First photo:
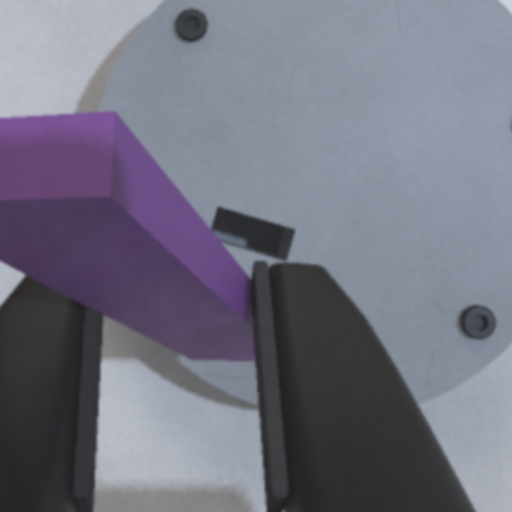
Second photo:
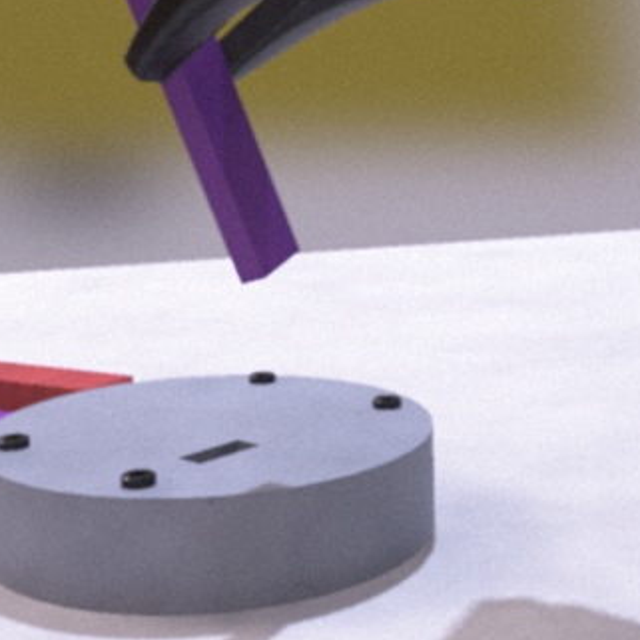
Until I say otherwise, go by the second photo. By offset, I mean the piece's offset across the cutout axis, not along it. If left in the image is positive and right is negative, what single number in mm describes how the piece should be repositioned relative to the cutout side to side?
+11 mm
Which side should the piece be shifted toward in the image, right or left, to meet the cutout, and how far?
Left, 11 mm
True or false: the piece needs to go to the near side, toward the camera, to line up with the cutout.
False
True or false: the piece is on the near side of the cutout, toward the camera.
True
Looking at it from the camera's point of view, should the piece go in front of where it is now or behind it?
behind
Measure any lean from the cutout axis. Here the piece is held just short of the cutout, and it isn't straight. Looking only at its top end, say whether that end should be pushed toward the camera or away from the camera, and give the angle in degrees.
Away from the camera, 3°
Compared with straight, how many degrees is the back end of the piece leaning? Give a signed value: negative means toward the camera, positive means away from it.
-3°
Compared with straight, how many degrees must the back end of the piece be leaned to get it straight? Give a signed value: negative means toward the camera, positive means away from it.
+3°
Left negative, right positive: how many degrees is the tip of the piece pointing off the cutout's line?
20°
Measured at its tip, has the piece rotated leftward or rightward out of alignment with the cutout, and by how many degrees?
Rightward, 20°
